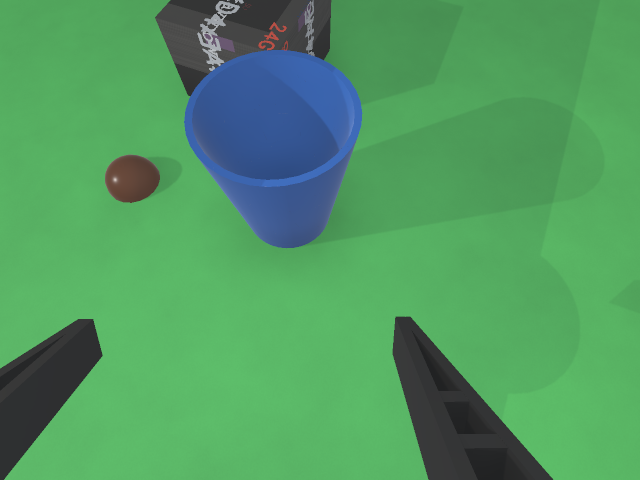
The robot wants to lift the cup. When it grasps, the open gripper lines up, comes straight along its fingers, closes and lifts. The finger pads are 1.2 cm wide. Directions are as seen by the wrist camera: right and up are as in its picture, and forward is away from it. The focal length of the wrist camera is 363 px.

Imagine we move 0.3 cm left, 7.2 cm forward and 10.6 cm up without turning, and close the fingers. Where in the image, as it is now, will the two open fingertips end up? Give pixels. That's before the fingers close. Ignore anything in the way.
(186, 66) and (355, 66)

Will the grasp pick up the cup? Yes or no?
No

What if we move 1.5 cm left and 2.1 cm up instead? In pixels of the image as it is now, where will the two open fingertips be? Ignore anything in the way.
(42, 259) and (338, 257)

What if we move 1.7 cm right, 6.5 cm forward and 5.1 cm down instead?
(225, 414) and (401, 412)

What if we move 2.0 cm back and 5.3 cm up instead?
(38, 106) and (413, 105)

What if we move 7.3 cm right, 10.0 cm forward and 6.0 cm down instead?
(347, 399) and (491, 397)

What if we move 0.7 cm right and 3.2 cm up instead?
(123, 214) and (419, 212)

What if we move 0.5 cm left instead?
(80, 337) and (376, 335)

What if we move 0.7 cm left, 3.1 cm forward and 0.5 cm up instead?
(131, 299) and (354, 298)
